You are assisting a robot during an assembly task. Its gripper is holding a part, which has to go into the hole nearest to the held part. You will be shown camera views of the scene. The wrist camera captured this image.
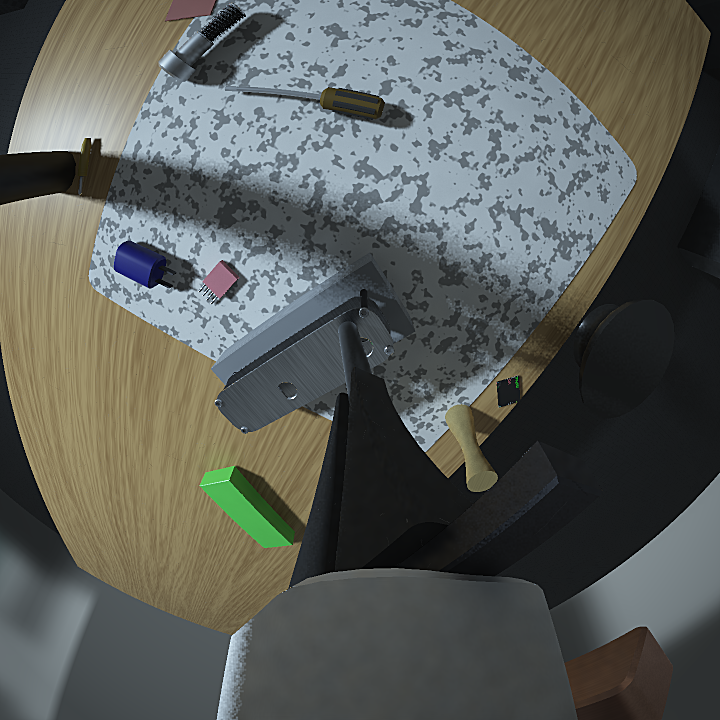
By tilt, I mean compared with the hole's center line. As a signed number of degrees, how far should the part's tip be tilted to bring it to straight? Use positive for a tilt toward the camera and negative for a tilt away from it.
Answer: +5°

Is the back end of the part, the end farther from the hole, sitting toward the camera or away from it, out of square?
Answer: Toward the camera

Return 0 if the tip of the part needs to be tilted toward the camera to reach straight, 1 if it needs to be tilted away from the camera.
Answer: 0

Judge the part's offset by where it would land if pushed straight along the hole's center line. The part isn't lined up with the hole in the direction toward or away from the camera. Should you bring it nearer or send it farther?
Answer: Farther

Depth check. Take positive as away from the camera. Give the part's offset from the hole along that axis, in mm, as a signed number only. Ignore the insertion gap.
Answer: -12.9

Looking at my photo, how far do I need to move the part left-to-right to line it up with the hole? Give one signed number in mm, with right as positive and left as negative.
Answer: +8.8 mm

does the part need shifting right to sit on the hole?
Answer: yes

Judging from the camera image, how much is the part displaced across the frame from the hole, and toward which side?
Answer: 8.8 mm toward the left

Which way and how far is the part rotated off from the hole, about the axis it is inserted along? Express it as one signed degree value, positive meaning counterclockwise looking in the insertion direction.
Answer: +31°

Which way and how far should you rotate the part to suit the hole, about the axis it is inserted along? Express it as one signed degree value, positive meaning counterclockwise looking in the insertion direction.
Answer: -31°

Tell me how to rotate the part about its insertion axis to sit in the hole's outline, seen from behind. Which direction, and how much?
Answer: Clockwise, 31 degrees

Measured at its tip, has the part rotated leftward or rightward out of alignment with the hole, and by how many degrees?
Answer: Leftward, 7°

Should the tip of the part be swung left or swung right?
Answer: It should be swung right.
